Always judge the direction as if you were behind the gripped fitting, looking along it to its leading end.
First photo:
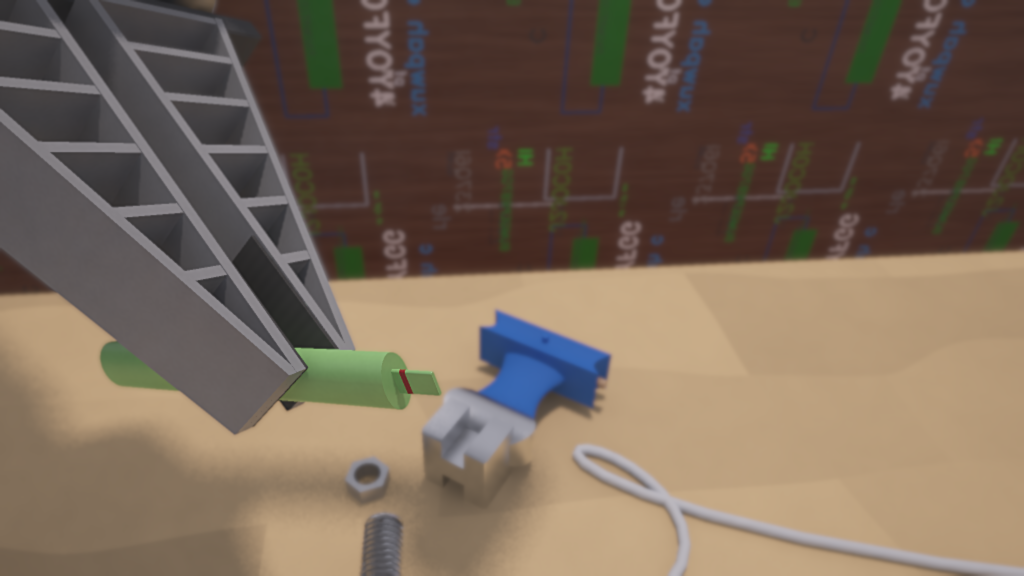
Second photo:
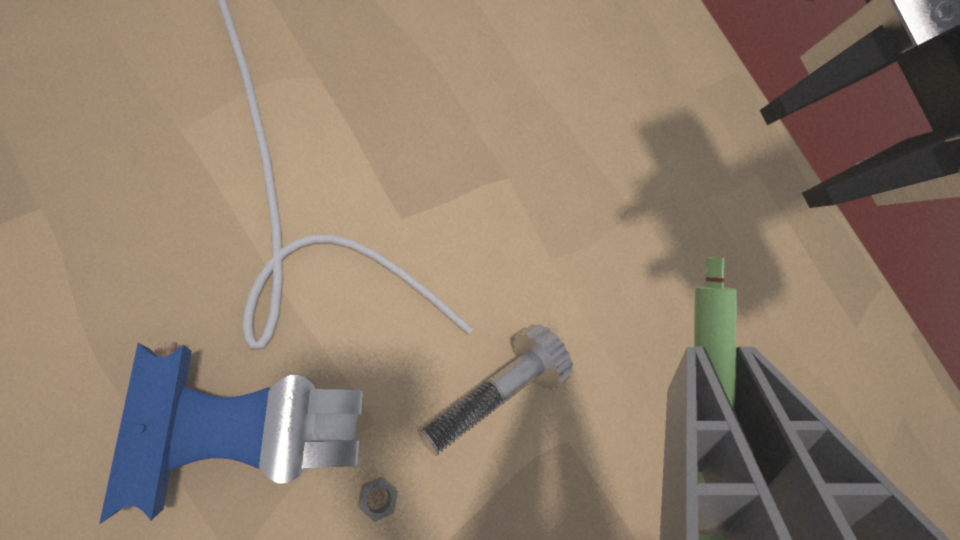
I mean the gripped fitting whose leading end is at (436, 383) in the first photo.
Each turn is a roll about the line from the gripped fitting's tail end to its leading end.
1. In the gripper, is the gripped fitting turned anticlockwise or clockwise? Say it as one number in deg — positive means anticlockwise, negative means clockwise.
-24
